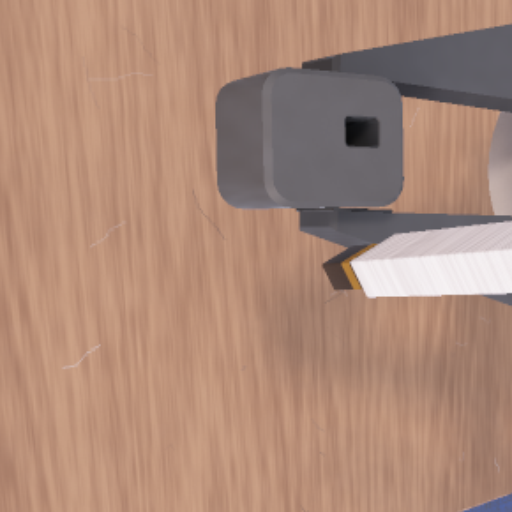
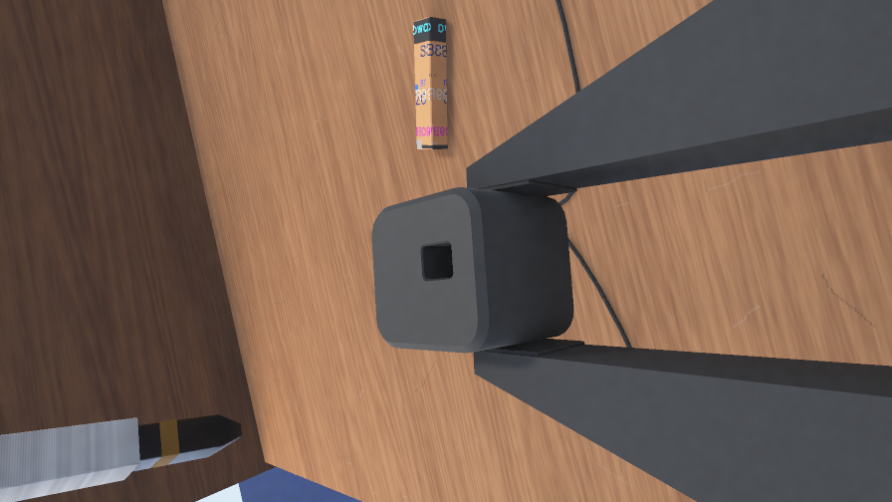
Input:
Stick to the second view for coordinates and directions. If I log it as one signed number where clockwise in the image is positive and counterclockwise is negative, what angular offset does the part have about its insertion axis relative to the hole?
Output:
-26°
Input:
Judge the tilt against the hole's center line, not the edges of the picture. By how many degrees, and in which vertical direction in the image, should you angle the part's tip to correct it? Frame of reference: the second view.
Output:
4° up
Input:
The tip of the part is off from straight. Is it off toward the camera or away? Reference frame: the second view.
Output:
away
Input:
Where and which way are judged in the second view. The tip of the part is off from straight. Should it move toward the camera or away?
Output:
toward
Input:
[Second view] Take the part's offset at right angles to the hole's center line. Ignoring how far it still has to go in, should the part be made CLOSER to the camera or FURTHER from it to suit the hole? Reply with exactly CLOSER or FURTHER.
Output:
CLOSER
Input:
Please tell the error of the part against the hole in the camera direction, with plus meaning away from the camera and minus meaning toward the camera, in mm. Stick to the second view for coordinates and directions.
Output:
+24.2 mm
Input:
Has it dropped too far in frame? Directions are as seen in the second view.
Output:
Yes
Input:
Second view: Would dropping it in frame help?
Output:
No
